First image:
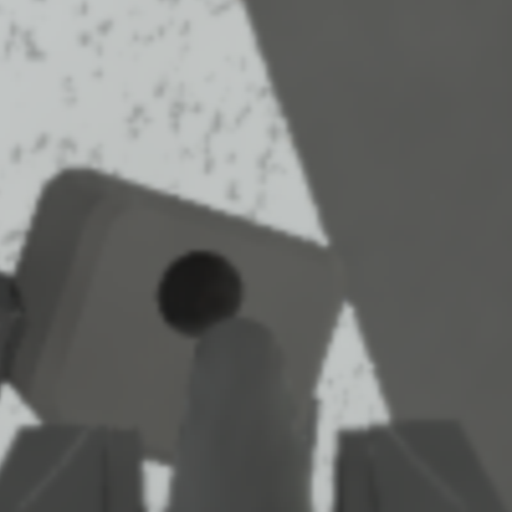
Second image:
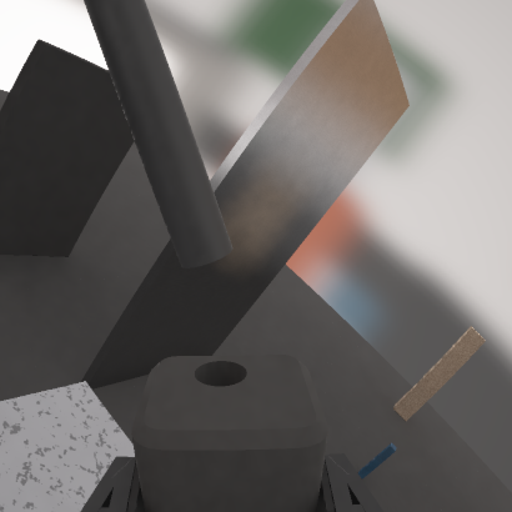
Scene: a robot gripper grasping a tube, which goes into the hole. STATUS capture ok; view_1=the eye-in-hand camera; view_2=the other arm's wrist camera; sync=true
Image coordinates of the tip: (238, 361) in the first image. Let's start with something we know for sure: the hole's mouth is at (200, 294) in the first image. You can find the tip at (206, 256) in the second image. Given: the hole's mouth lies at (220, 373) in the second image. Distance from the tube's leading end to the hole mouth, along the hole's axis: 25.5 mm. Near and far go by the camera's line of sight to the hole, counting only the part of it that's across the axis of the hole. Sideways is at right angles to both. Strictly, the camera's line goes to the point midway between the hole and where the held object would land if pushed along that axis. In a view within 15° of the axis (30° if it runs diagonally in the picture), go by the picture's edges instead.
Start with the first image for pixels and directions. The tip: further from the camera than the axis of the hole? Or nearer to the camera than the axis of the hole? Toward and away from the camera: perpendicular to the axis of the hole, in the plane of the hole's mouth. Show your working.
The first image: tip at (238, 361), hole at (200, 294)
The second image: tip at (206, 256), hole at (220, 373)
Let g be the gap along the axis, d the offset away from the first image's camera, and s the offset downward in the first image
s ≈ 4.5 mm
In the first image it looks 7.0 mm out along the axis: 0.31 g + 0.95 d - 0.03 s = 7.0
In the second image it looks 20.3 mm out along the axis: 0.87 g - 0.11 d - 0.47 s = 20.3
Solving: g = 25.7 mm, d = -0.9 mm
Answer: nearer
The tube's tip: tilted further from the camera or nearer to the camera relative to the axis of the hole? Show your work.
Tip at (238, 361)
50 mm back along its center line: (238, 444)
If it were straight, that would be at (422, 469)
The difference has a component of 159.7 px nearer to the camera
At about 11.32 px/mm, that's 159.7 / 11.32 = 14.1 mm
Its back end leans asin(14.1 / 50) = 16° that way, so its tip points further from the camera
Answer: further
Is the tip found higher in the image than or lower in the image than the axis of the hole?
lower
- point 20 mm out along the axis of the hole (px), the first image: (250, 320)
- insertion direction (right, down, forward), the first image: [-0.27, 0.12, 0.95]
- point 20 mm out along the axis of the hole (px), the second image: (218, 279)
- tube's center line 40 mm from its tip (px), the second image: (129, 41)
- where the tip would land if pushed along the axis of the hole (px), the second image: (211, 383)
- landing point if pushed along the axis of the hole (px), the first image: (175, 323)
